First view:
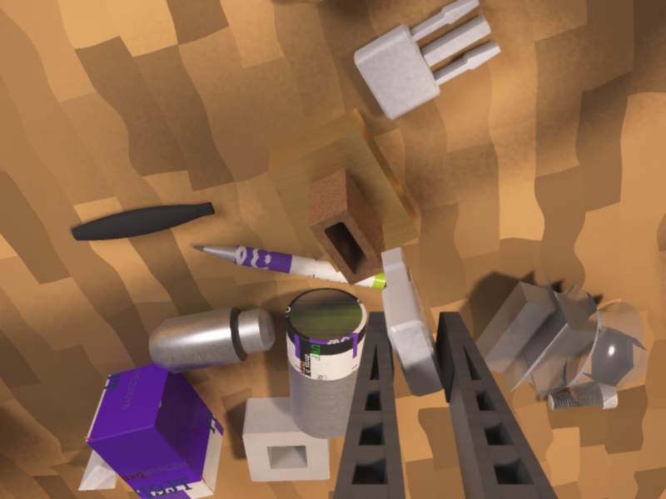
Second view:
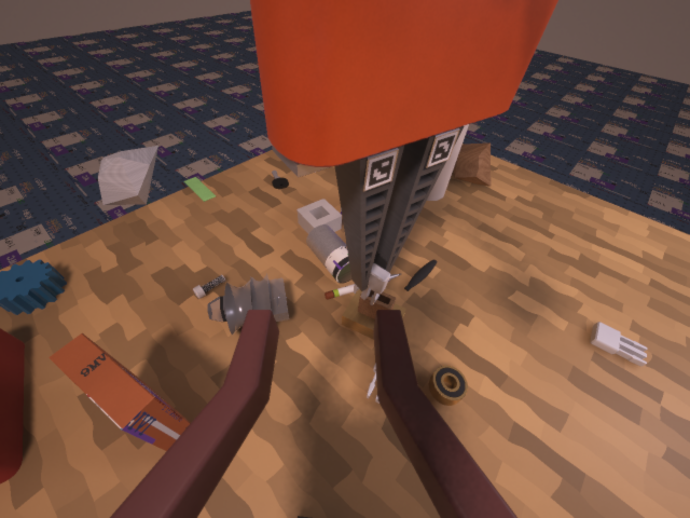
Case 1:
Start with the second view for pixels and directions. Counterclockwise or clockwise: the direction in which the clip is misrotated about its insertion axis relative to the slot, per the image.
clockwise
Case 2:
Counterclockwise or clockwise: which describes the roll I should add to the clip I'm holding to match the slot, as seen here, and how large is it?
Counterclockwise, 9°.
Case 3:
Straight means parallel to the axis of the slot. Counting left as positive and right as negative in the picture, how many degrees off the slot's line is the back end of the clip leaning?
-5°
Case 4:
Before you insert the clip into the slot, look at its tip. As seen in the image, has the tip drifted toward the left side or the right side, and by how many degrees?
The left side, 5 degrees
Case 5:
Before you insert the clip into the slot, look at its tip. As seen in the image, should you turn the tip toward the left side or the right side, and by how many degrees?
The right side, 5 degrees
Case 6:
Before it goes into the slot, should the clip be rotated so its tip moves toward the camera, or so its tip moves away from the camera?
It should be rotated so its tip moves toward the camera.
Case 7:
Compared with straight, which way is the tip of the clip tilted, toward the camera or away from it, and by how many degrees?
Away from the camera, 5°
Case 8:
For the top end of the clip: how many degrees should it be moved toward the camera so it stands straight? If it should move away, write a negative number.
-5°
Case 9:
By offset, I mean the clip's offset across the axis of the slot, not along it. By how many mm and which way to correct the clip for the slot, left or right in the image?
11 mm right
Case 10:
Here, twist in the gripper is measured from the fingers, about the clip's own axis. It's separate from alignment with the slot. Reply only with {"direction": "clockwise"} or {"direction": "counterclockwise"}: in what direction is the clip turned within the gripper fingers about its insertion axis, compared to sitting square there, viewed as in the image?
{"direction": "counterclockwise"}
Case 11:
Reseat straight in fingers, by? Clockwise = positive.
+20°
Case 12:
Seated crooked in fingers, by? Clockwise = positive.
-20°
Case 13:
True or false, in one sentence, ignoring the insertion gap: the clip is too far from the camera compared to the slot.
False, it is not too far from the camera.
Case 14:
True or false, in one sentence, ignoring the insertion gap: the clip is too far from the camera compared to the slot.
False, it is not too far from the camera.
